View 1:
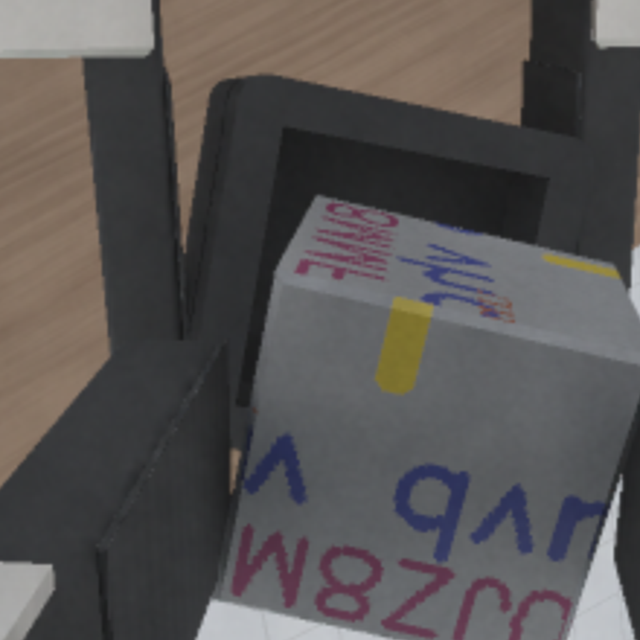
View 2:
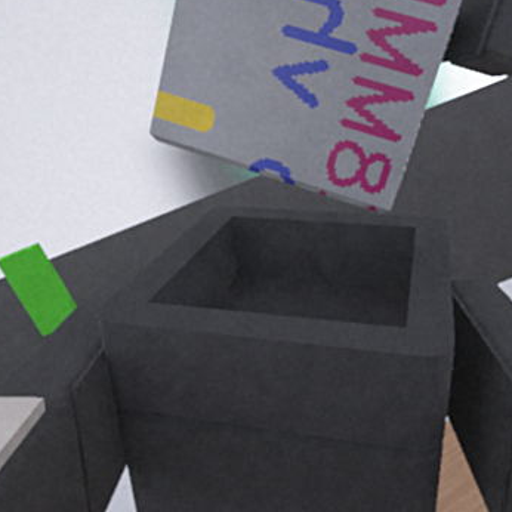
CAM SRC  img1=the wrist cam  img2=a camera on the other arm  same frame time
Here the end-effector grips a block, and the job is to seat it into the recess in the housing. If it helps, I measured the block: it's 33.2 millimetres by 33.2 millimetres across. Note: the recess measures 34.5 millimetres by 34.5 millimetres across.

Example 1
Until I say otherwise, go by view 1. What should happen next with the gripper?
Swing the block's rear end 17° right and 7° up in the image, pivoting on its leading end. Shift the block 1.0 mm left and 6.4 mm up in the image. Then push it straight in.
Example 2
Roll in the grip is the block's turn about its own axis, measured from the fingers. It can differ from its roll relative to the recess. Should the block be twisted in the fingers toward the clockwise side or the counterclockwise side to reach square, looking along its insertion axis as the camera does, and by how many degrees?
the counterclockwise side, 11 degrees
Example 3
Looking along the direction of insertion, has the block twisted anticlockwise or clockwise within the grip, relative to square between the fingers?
clockwise
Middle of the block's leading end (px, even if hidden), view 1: [430, 364]
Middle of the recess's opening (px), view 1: [394, 290]
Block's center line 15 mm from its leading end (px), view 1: [428, 419]
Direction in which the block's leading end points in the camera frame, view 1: [0.04, -0.33, 0.94]
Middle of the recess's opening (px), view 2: [300, 259]
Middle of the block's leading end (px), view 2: [293, 167]
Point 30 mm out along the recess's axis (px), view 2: [295, 56]
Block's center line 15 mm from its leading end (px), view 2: [320, 70]
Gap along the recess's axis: 13.1 mm
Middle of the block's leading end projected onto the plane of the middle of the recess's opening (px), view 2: [295, 243]
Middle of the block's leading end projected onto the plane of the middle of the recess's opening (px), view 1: [402, 339]
